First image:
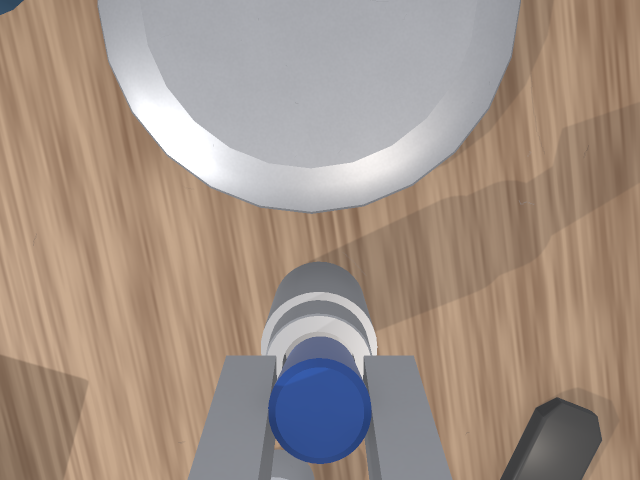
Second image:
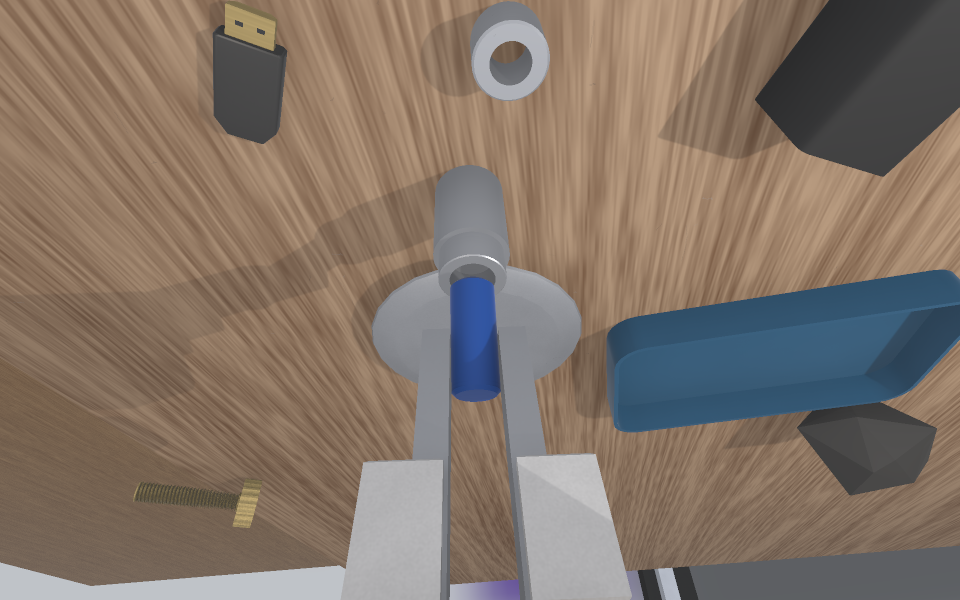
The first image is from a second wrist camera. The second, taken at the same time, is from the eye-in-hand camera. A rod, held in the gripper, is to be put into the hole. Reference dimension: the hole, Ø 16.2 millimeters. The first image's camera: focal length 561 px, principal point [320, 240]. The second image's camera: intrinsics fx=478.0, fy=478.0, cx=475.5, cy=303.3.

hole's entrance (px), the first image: [318, 367]
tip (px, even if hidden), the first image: [320, 371]
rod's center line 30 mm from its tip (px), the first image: [319, 399]
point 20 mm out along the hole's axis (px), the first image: [318, 407]
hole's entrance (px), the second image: [472, 280]
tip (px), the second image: [471, 286]
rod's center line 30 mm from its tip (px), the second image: [475, 368]
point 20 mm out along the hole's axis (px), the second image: [474, 324]
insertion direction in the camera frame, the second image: [-0.04, -0.76, 0.65]
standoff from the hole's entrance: 3 mm
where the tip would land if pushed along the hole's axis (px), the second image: [471, 280]
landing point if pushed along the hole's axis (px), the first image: [320, 366]

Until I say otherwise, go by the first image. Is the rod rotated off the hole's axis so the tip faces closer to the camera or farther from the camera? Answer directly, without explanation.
farther

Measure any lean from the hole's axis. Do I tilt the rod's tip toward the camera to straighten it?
Yes.
